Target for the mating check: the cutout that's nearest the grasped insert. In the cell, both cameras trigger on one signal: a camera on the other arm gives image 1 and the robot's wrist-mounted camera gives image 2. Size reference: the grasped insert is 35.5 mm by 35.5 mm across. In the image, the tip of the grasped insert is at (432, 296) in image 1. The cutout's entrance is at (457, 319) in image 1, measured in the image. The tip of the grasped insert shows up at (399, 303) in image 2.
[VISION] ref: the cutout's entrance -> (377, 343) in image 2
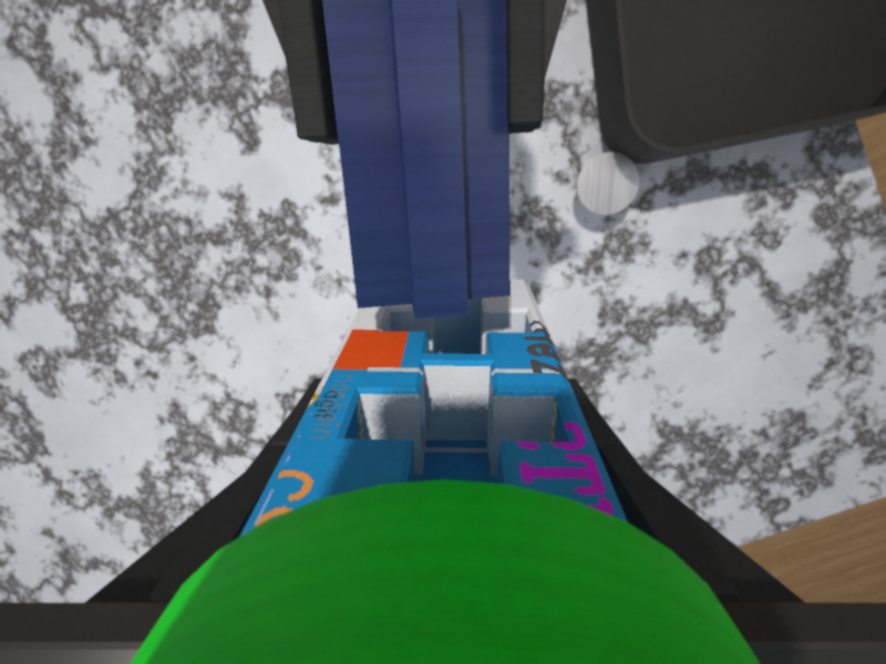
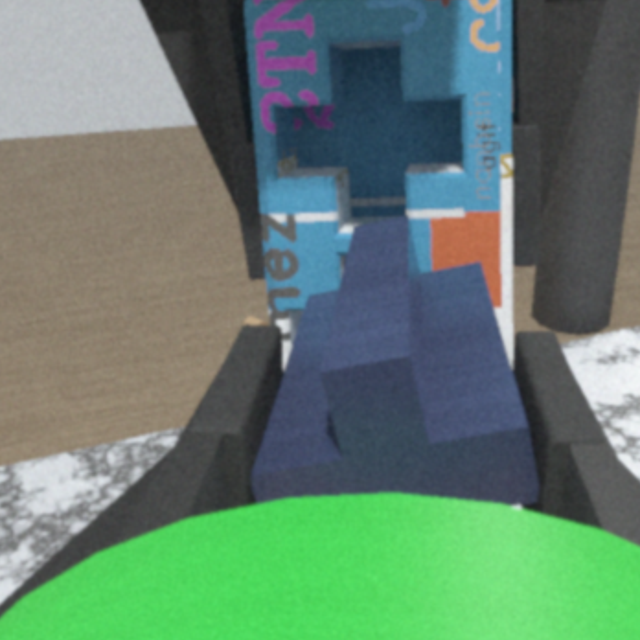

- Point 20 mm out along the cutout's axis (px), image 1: (458, 247)
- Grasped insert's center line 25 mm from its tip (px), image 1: (426, 188)
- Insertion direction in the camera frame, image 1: [0.00, 0.91, 0.42]
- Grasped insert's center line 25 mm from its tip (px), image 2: (398, 355)
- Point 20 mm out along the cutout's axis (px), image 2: (368, 374)
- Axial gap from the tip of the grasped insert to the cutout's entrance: 11 mm
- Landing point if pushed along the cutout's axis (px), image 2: (402, 289)
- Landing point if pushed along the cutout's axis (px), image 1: (433, 337)

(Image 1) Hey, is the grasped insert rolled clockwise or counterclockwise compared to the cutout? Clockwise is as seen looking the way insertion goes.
Counterclockwise

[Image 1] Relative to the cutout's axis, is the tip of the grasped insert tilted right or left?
Right

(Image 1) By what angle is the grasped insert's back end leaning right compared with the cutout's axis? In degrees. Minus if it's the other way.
-3

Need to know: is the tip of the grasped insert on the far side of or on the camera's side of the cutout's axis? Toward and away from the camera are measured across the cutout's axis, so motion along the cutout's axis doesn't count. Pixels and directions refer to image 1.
Camera's side

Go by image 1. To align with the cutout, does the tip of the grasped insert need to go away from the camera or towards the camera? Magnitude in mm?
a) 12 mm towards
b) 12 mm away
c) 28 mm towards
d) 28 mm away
b

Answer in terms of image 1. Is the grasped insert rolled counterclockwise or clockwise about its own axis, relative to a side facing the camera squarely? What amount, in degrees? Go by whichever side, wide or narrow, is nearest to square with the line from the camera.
5° counterclockwise

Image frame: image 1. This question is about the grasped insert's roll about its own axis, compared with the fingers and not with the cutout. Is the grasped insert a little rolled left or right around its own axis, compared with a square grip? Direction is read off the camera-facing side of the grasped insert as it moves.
Right

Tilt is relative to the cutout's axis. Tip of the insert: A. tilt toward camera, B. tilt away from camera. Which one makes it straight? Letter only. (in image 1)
B

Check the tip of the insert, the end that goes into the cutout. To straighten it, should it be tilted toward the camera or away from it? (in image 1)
Away from it

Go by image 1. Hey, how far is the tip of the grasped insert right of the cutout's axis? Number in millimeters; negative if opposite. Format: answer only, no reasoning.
-6

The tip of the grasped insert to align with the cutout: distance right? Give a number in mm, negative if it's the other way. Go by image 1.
+6
